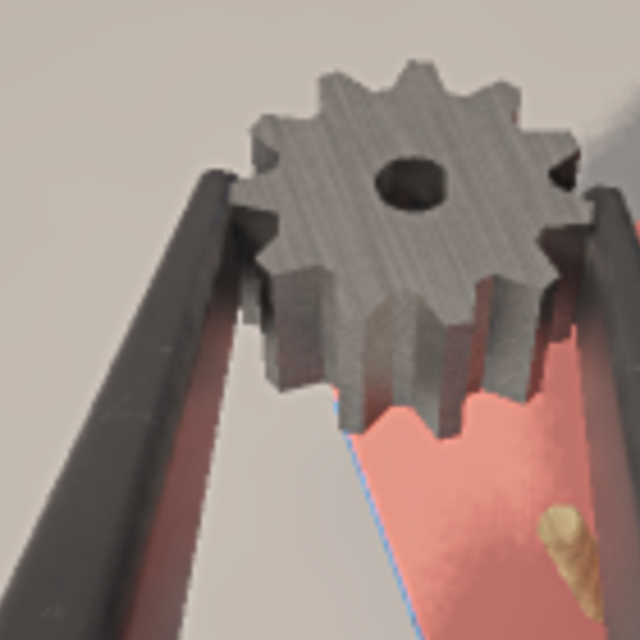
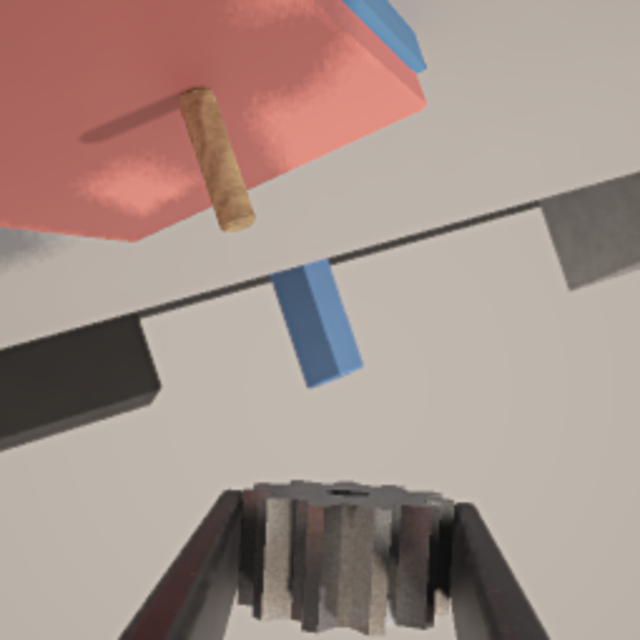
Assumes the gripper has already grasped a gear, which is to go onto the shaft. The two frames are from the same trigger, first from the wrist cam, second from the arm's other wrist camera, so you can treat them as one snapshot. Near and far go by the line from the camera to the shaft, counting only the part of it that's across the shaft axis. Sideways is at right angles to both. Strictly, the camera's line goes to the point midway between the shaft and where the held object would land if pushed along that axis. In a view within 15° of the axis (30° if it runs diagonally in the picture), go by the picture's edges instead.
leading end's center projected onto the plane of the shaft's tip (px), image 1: (536, 520)
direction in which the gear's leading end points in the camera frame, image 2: [0.05, -1.00, 0.00]
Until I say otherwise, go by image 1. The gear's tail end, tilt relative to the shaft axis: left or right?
right
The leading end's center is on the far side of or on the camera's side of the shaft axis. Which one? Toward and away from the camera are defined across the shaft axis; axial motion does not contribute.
far side
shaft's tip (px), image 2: (239, 227)
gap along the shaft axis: 44 mm
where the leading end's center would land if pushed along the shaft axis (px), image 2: (257, 222)
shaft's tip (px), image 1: (559, 523)
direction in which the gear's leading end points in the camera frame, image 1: [-0.05, 0.62, 0.79]
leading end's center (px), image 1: (408, 304)
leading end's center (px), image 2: (348, 493)
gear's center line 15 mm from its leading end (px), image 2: (343, 591)
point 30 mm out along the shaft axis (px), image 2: (302, 413)
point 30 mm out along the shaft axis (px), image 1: (479, 384)
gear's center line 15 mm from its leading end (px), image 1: (412, 199)
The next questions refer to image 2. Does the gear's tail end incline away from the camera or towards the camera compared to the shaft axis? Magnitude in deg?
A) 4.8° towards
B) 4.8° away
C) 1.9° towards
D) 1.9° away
D
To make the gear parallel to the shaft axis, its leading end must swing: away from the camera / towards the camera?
away
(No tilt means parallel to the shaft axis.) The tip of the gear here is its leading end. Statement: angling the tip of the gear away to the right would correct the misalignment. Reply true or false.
false
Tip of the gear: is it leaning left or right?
Right.
